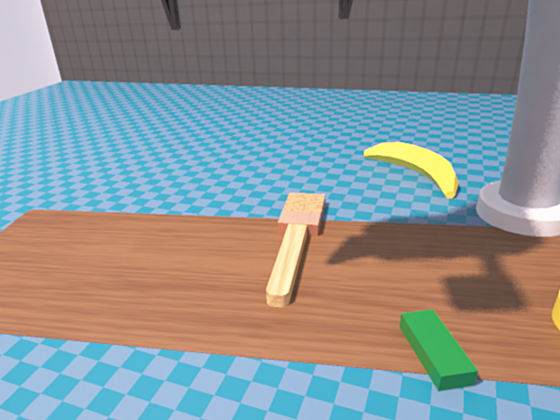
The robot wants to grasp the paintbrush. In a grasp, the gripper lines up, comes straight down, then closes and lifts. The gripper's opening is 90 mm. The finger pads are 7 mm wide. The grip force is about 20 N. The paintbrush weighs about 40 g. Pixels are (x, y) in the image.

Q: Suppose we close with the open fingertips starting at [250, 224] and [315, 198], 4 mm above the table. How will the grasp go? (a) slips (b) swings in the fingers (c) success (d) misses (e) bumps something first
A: a
